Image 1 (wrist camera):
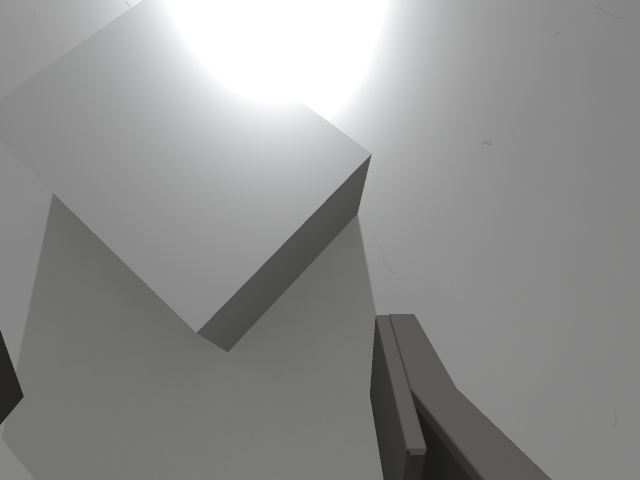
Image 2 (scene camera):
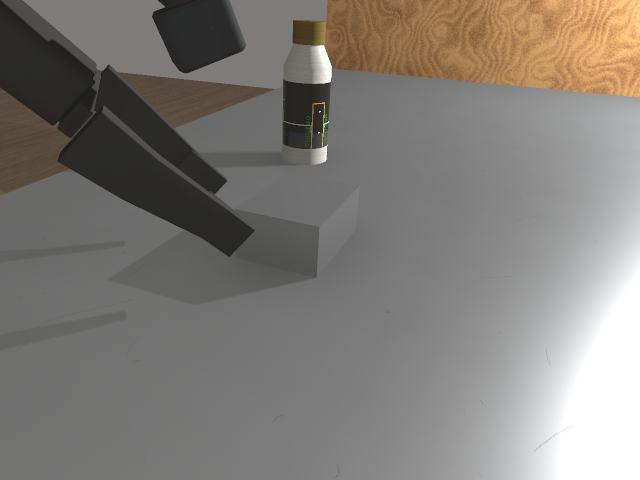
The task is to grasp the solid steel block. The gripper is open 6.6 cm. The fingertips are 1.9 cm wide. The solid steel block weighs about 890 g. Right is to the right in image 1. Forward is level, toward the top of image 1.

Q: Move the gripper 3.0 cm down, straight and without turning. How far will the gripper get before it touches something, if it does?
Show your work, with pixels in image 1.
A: Path of the gripper's tip: [193, 356] to [224, 369]
Height above the table: 2.9 cm to -0.1 cm
After 2.3 cm, a finger hits the table at [369, 396].
Answer: About 2.3 cm

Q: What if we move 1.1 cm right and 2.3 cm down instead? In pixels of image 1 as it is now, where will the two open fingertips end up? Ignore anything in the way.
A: [122, 367] and [405, 366]
